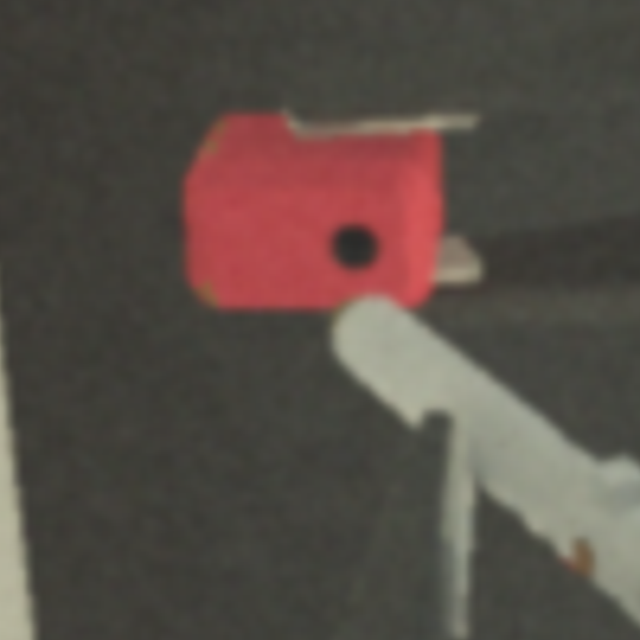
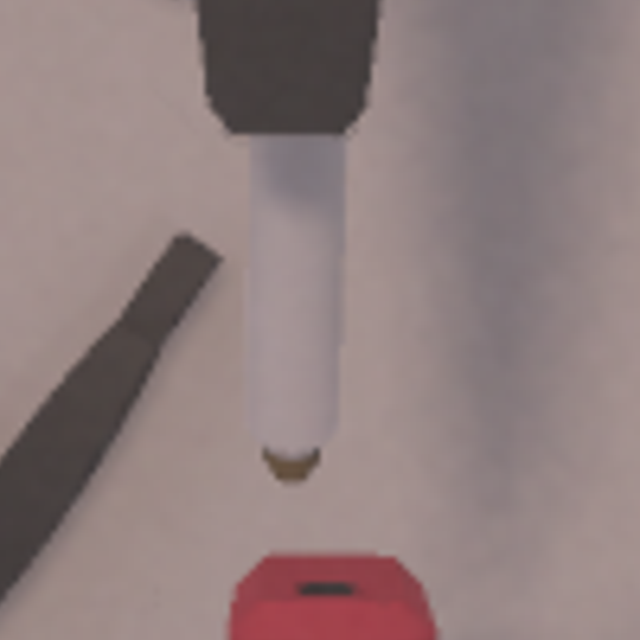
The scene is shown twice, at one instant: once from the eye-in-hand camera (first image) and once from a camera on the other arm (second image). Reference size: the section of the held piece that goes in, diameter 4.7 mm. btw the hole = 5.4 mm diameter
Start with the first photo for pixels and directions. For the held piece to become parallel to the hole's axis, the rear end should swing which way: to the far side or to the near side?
far side
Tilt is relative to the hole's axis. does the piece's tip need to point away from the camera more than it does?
no
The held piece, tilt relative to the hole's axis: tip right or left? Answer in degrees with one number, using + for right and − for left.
-31
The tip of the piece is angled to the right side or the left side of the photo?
It is angled to the left side.
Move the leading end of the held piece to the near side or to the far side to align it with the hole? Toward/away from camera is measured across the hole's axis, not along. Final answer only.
near side
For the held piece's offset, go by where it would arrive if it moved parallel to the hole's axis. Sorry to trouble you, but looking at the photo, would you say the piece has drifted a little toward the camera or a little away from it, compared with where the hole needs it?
away
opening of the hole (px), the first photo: (354, 247)
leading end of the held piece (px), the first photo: (345, 313)
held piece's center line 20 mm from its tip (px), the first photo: (442, 393)
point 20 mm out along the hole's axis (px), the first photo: (333, 334)
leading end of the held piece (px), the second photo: (291, 473)
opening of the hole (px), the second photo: (326, 589)
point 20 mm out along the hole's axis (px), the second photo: (326, 346)
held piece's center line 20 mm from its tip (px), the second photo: (295, 272)
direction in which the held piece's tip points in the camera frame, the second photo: [-0.01, 0.85, 0.53]
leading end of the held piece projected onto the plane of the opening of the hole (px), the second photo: (291, 588)
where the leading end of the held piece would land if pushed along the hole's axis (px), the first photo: (354, 273)
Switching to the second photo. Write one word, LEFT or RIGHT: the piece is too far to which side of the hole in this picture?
LEFT
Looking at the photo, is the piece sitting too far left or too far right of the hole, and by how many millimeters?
Too far left, 2.9 mm
